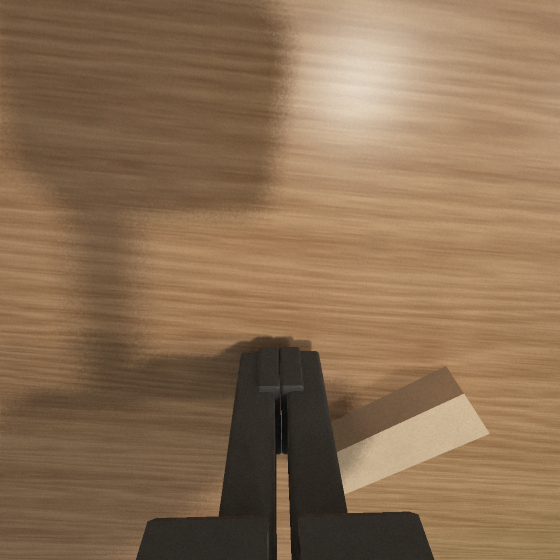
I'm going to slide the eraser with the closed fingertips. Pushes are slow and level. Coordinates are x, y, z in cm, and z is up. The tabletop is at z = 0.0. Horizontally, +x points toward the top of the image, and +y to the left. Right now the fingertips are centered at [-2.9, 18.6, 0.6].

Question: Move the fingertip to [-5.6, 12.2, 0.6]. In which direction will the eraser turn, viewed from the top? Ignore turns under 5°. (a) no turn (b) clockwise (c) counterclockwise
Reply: b
